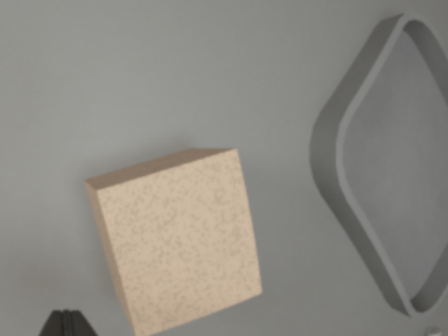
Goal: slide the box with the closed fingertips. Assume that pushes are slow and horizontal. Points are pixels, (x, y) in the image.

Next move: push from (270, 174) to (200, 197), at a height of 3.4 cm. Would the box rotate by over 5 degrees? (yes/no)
yes
